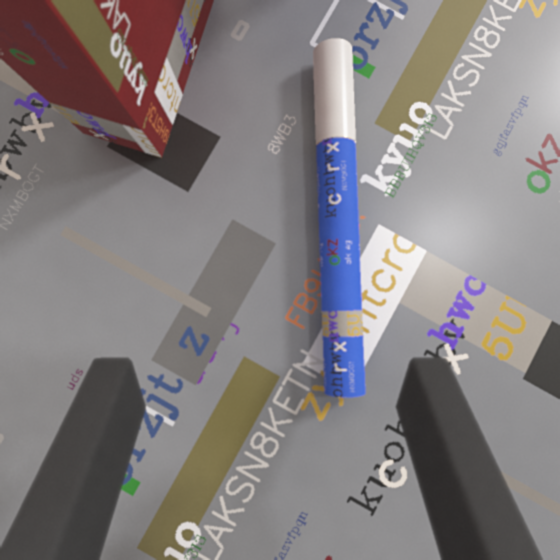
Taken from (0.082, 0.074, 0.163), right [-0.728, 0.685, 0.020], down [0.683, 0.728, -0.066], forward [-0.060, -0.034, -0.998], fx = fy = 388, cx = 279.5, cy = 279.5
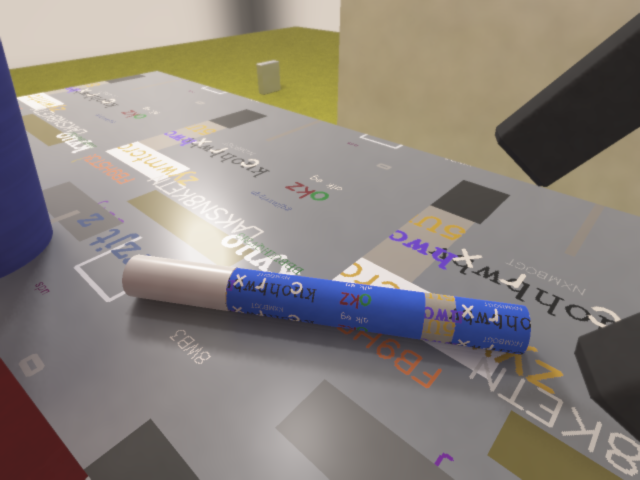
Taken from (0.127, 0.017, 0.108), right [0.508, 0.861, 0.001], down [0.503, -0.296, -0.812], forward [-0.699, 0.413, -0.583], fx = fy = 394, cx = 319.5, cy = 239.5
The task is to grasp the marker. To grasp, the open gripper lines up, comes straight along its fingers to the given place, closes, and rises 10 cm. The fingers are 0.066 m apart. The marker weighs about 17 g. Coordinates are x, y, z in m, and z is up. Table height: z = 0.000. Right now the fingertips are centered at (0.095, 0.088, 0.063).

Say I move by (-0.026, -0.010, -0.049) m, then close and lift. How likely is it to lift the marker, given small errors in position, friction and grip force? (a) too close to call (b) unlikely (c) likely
a
